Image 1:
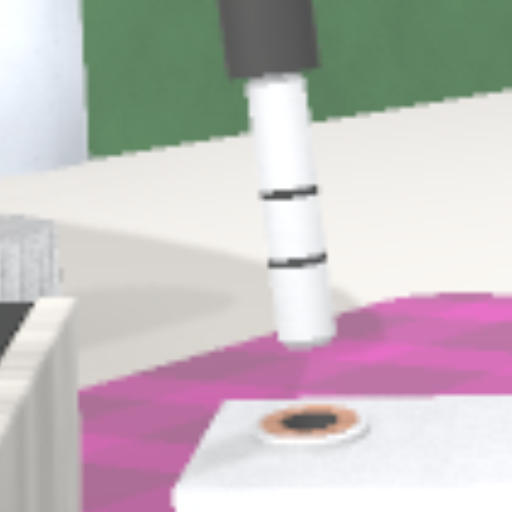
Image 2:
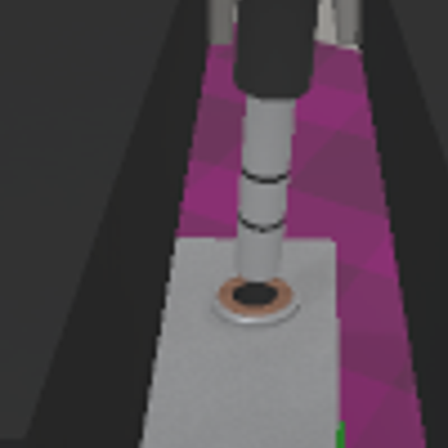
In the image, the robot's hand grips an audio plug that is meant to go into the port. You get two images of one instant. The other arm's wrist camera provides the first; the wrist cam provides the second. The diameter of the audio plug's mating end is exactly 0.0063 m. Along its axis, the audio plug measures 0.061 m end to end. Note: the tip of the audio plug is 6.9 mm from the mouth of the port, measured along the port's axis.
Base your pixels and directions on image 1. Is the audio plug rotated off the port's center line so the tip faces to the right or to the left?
right
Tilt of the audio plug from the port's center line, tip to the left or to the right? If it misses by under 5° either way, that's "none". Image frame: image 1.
none
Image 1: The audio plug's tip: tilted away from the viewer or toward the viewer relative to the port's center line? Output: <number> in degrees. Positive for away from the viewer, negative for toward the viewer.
-8
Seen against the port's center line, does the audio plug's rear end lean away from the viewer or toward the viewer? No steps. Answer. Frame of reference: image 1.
away
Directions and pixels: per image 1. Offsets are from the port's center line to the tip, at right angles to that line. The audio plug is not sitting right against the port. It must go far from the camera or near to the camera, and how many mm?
Near to the camera, by 5.7 mm.
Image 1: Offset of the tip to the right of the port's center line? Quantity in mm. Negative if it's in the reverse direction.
0.5
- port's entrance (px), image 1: (309, 421)
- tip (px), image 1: (308, 344)
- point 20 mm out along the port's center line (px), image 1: (296, 243)
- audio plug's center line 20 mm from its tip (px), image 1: (285, 164)
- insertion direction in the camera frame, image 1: [0.07, 0.95, 0.29]
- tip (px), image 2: (256, 272)
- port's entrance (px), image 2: (255, 294)
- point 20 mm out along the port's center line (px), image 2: (254, 165)
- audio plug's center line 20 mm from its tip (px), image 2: (267, 147)
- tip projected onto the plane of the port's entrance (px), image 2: (257, 317)
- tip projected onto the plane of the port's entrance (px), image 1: (312, 404)
